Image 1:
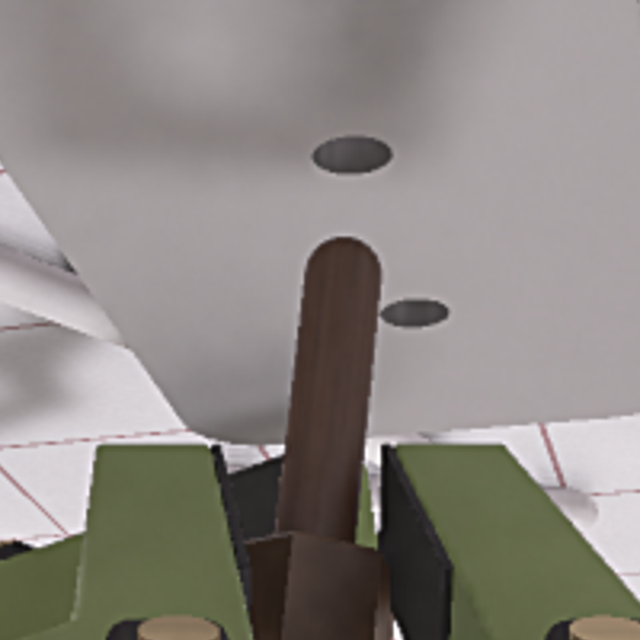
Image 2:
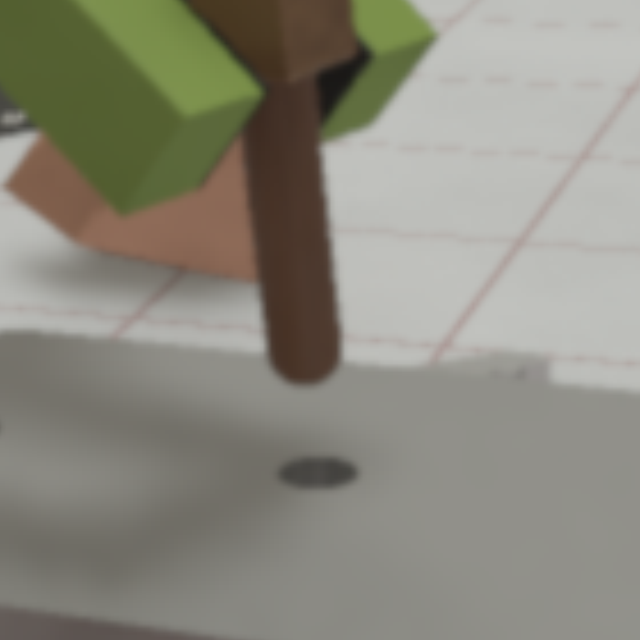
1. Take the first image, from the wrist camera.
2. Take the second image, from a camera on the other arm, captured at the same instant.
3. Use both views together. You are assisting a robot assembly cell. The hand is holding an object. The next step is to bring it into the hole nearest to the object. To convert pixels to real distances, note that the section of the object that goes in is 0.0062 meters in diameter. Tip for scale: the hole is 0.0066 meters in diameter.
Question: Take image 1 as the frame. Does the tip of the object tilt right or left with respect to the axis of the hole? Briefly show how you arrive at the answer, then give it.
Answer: Tip at (346, 241)
30 mm back along its center line: (309, 591)
If it were straight, that would be at (355, 596)
The difference has a component of 45.7 px left
At about 13.36 px/mm, that's 45.7 / 13.36 = 3.4 mm
Its back end leans asin(3.4 / 30) = 7° that way, so its tip points right
So: Right
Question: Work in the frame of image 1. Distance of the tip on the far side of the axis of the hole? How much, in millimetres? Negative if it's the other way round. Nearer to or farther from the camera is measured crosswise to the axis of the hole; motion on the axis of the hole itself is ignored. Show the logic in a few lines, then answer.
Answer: Image 1: tip at (346, 241), hole at (352, 155)
Image 2: tip at (308, 382), hole at (318, 472)
Let g be the gap along the axis, d the offset away from image 1's camera, and s the offset to the right in image 1
s ≈ -0.6 mm
In image 1 it looks 6.9 mm out along the axis: 0.88 g + 0.48 d = 6.9
In image 2 it looks -0.6 mm across the axis (right is positive): 0.87 d + 0.49 s = -0.6
Solving: g = 8.0 mm, d = -0.4 mm
So: -0.4
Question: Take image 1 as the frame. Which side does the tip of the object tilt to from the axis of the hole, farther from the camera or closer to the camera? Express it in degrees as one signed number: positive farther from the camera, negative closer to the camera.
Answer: 1
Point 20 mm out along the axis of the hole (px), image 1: (357, 378)
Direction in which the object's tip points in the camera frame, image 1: [0.15, -0.90, 0.41]
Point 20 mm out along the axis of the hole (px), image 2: (312, 238)
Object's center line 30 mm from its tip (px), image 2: (267, 24)
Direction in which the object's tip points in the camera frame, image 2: [0.13, 0.90, 0.42]
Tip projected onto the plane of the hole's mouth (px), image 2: (311, 475)
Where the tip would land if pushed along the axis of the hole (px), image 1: (344, 154)
